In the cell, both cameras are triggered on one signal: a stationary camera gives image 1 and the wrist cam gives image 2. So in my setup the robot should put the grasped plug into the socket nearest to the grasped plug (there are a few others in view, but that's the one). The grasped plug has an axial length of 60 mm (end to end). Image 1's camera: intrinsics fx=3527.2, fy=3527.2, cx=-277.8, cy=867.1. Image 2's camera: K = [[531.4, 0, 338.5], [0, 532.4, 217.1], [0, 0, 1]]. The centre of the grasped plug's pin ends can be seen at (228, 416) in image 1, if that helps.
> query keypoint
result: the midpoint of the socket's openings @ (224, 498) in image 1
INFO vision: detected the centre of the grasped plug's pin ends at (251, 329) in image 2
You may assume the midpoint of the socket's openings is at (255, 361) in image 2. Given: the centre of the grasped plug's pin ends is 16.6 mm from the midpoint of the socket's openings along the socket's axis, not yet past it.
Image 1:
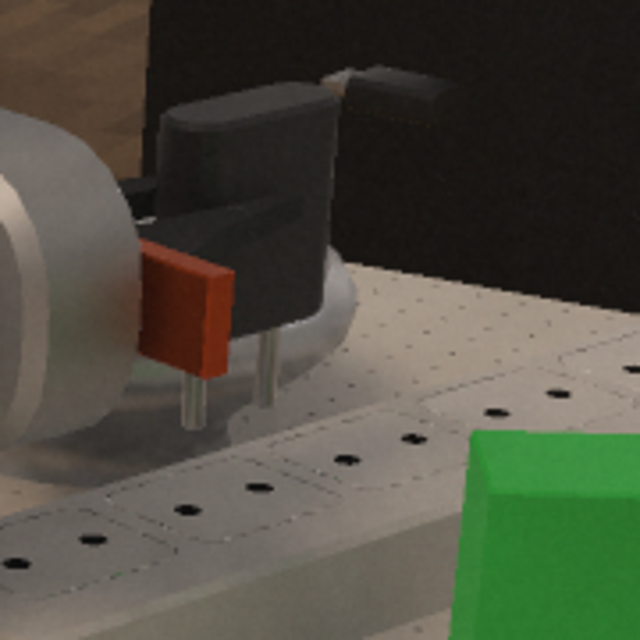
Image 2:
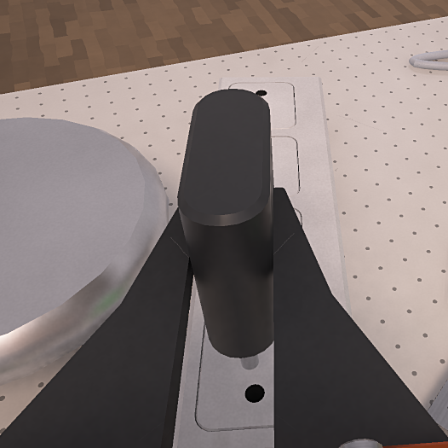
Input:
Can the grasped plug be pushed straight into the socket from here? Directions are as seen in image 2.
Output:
Yes. It's lined up and straight, so push it straight in.
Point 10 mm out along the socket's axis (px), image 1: (227, 449)
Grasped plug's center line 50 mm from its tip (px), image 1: (247, 155)
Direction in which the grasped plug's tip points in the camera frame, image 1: [0.00, 0.89, 0.46]
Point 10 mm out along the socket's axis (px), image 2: (253, 342)
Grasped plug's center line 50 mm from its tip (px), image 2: (232, 183)
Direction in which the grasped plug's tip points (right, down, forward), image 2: [-0.05, 0.71, 0.70]
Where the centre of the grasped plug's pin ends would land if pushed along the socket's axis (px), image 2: (255, 363)
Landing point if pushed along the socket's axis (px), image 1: (222, 499)
